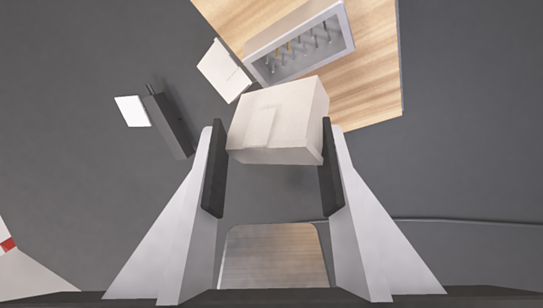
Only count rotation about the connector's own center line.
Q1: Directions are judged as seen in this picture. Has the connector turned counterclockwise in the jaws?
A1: Yes

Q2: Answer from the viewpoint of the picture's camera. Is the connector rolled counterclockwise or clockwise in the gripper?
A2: Counterclockwise

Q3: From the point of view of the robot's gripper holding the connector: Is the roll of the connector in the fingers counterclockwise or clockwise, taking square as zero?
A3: Counterclockwise

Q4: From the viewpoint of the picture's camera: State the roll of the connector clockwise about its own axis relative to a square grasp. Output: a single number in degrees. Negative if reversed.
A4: -32.7
